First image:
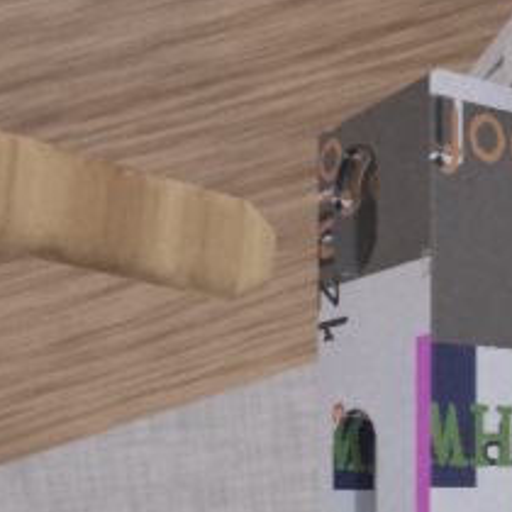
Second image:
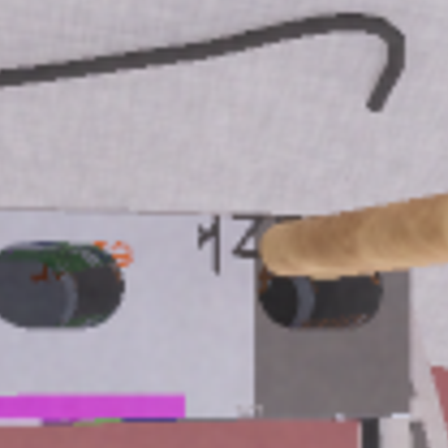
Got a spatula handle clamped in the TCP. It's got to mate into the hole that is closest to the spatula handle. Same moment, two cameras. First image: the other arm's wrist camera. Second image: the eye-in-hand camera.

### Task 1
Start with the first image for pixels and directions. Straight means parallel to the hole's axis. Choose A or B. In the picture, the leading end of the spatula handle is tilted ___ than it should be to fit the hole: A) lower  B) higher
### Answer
A
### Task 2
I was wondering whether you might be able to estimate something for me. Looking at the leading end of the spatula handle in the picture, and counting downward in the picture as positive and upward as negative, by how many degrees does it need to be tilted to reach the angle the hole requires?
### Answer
-6°
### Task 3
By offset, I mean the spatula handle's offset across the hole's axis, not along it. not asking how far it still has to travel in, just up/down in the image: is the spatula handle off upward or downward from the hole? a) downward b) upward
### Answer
a
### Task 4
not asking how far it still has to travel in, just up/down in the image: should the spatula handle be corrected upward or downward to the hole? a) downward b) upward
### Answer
b
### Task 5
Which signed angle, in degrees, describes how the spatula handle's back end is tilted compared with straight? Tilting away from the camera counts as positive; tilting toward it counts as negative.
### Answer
+2°
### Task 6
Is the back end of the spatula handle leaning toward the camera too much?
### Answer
No
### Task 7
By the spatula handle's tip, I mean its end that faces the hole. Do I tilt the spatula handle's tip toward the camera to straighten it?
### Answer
No.
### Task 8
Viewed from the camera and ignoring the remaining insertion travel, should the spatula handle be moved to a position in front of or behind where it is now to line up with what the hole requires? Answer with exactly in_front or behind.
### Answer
in_front
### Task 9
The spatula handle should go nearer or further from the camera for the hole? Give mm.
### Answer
Nearer, 2 mm.
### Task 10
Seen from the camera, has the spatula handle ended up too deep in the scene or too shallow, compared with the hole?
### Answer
Too deep
